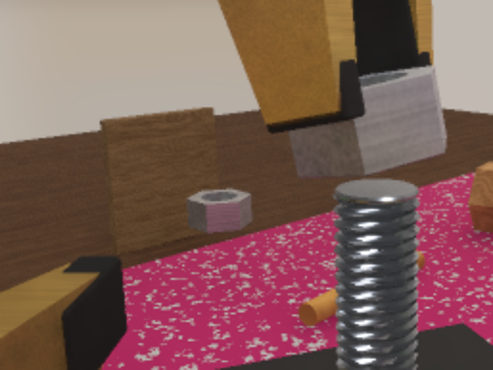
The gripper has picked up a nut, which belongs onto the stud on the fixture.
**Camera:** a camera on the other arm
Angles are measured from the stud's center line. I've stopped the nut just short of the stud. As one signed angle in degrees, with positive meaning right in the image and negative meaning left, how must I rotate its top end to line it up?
11°
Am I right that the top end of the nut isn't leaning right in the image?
Yes
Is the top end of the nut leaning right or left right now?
Left
